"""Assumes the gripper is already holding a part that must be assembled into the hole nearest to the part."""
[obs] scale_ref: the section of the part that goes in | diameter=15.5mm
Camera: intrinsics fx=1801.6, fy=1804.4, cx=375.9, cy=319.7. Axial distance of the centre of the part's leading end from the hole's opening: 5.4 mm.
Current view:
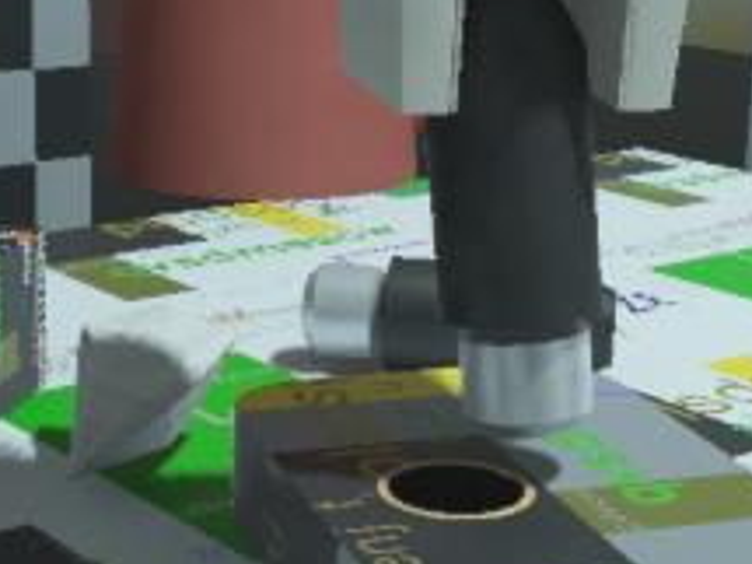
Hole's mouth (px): [455, 488]
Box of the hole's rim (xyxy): [386, 464, 525, 515]
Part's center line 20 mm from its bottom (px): [517, 260]
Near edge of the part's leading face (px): [529, 438]
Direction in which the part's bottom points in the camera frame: [0.09, 0.97, 0.20]
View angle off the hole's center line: 69°
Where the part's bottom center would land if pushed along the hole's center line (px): [527, 469]
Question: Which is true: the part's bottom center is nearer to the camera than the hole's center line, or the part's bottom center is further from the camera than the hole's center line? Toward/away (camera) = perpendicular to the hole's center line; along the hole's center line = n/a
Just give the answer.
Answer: Further
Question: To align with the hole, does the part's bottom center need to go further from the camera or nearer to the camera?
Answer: Nearer
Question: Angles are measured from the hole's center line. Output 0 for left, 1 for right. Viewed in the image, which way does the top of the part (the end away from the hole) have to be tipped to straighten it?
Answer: 1
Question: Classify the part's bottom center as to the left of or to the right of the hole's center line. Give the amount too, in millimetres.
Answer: 8.2 mm right
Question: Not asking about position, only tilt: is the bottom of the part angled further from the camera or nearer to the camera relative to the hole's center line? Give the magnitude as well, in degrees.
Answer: 4° nearer
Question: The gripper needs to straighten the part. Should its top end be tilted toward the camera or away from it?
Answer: toward
